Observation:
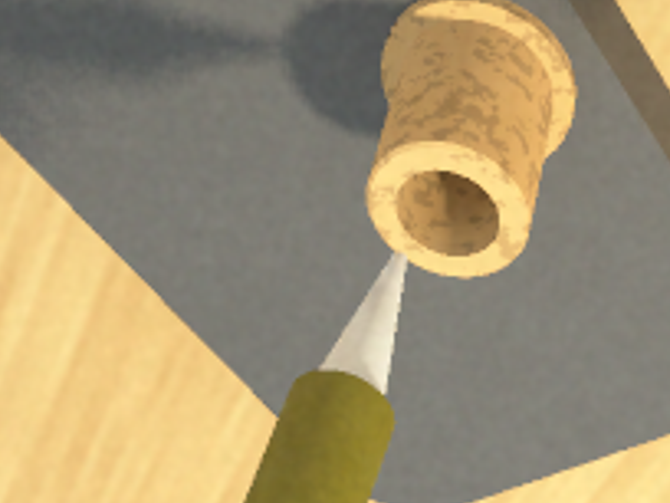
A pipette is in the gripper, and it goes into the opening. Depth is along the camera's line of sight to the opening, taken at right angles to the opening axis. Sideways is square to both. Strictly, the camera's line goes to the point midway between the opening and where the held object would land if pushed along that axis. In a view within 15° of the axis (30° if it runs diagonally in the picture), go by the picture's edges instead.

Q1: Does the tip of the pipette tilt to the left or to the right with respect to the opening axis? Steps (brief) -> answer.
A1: Tip at x=400, y=256
20 mm back along its center line: x=342, y=409
If it were straight, that would be at x=359, y=410
The difference has a component of 16.8 px to the left
At about 12.68 px/mm, that's 16.8 / 12.68 = 1.3 mm
Its back end leans asin(1.3 / 20) = 4° that way, so its tip points to the right
Answer: right
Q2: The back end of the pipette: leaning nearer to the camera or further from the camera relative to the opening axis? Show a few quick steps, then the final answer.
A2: Tip at x=400, y=256
20 mm back along its center line: x=342, y=409
If it were straight, that would be at x=359, y=410
The difference has a component of 4.9 px further from the camera
At about 8.46 px/mm, that's 4.9 / 8.46 = 0.6 mm
Its back end leans asin(0.6 / 20) = 2° that way, so its tip points nearer to the camera
Answer: further
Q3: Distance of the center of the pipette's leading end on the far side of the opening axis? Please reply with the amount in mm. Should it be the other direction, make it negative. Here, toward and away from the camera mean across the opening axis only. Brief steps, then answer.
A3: Tip at x=400, y=256, opening at x=447, y=214
Gap along the axis ≈ 8.5 mm
Pushed straight in, it lands at x=415, y=198
Its miss has a component of 5.1 px nearer to the camera
Scale that way ≈ 8.57 px/mm
Offset = 5.1 / 8.57 = 0.6 mm
Answer: -0.6
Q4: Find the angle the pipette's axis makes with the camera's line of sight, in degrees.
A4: 42 deg
